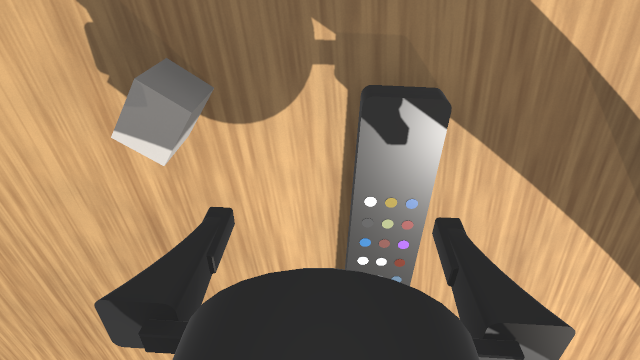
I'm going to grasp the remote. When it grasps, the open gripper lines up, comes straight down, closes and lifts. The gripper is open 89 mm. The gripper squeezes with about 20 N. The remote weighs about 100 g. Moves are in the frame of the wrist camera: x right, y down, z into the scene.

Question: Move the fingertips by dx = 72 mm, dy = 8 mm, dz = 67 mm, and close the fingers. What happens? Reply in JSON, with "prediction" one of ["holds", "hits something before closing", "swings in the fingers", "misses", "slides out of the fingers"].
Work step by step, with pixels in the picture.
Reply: Open fingertips: (372, 218) and (515, 225)
Their height above the table: 8 mm
Way in: a finger hits the remote at (356, 232).
Answer: {"prediction": "hits something before closing"}
